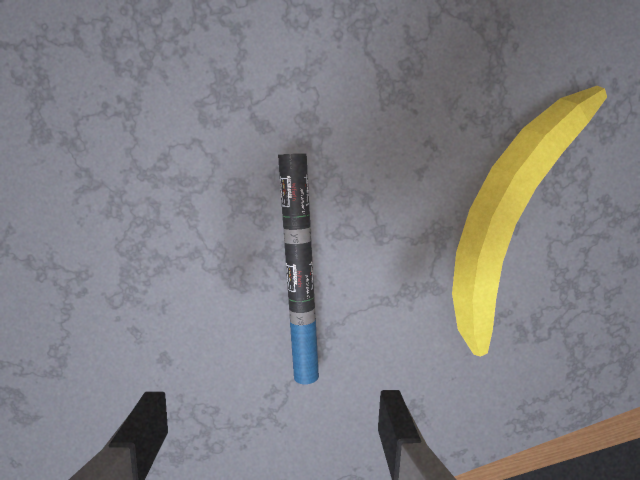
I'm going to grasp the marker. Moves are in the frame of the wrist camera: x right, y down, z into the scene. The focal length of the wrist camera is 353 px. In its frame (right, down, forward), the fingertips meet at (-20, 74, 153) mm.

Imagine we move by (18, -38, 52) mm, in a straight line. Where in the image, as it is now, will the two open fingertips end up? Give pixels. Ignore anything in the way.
(237, 301) and (393, 302)

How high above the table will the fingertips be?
20 mm

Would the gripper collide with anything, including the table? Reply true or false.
false
